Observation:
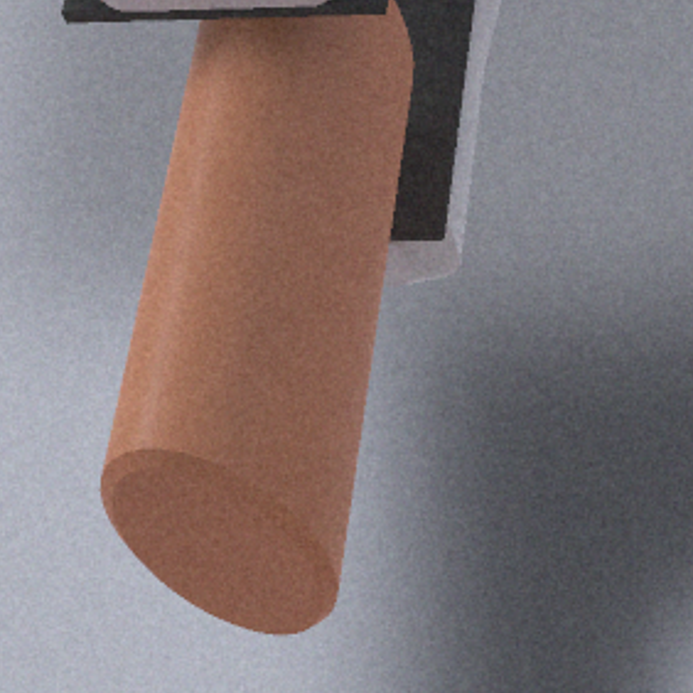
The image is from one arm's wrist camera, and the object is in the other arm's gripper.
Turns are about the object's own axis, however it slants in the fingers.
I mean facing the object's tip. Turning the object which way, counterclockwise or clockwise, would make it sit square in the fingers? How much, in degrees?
Clockwise, 9°
